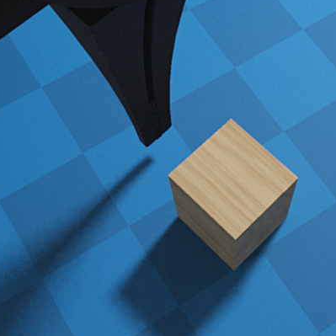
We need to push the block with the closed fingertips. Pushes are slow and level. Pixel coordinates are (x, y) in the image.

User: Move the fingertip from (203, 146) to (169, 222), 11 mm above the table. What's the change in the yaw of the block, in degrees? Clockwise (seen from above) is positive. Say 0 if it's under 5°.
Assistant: -15
